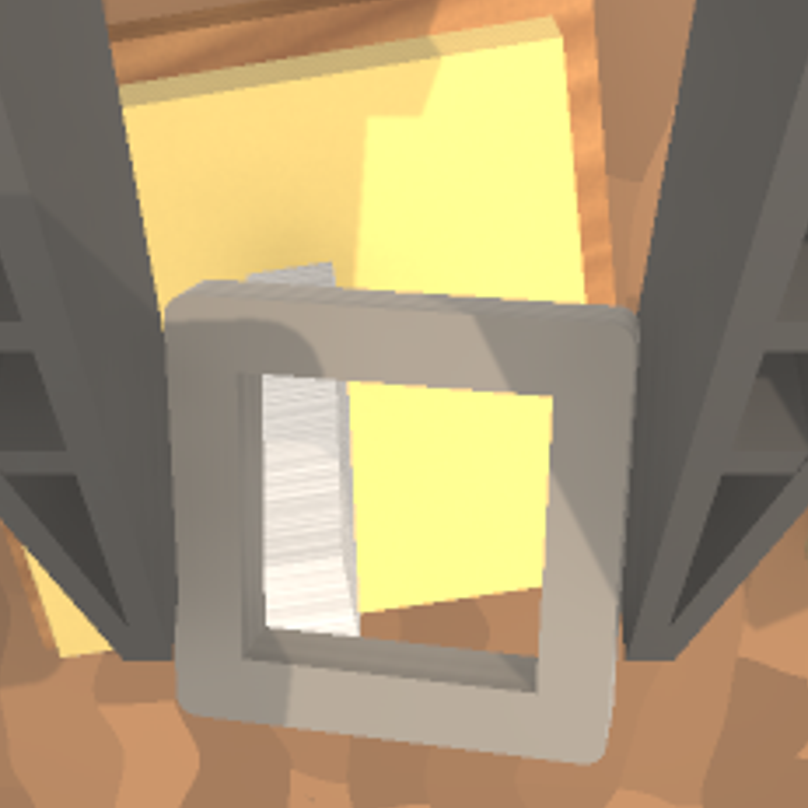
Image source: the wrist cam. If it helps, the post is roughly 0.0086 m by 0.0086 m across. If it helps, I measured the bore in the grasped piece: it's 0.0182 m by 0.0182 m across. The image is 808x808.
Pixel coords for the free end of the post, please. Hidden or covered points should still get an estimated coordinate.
(293, 613)
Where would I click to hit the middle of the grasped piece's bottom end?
(406, 507)
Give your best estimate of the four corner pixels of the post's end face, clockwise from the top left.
(222, 574), (342, 556), (361, 651), (246, 668)
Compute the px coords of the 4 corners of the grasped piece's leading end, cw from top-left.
(192, 276), (643, 306), (611, 728), (203, 679)
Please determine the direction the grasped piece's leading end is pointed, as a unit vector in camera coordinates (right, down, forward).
[0.22, -0.33, 0.92]
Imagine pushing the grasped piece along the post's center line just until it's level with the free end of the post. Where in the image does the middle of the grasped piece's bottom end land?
(397, 420)
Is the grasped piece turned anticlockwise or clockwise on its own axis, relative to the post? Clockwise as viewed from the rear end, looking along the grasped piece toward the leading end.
clockwise
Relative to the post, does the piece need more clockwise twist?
No.
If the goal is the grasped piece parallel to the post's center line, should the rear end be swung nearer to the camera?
no
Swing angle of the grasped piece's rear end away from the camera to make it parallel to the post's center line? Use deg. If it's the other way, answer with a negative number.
13
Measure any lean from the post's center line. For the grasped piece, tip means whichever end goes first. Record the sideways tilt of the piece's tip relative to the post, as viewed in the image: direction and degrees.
Right, 15°
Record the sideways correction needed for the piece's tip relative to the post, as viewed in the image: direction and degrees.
Left, 15°
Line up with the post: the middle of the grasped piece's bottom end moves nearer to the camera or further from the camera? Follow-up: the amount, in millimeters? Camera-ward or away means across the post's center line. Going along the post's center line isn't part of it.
further, 15.7 mm
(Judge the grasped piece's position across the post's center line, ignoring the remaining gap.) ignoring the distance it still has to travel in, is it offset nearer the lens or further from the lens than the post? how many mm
nearer the lens, 15.7 mm
